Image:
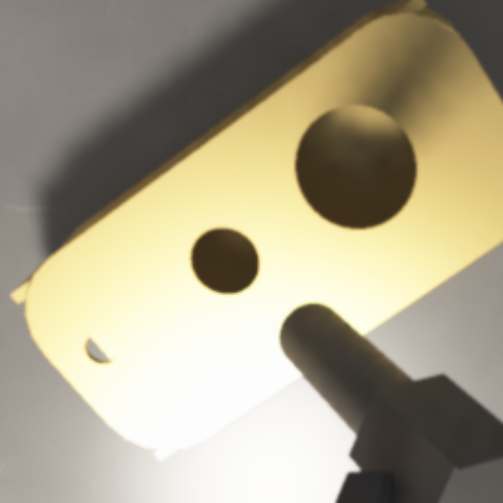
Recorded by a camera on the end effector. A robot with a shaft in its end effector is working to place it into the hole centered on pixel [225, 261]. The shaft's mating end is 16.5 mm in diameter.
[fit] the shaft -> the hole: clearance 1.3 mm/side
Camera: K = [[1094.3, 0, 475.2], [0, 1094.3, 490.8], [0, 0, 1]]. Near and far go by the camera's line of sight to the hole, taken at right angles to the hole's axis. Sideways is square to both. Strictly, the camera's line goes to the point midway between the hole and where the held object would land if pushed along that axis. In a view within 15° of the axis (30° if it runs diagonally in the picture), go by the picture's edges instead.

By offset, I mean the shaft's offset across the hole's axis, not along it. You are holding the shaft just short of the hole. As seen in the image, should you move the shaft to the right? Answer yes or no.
No
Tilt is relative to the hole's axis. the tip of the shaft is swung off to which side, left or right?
left
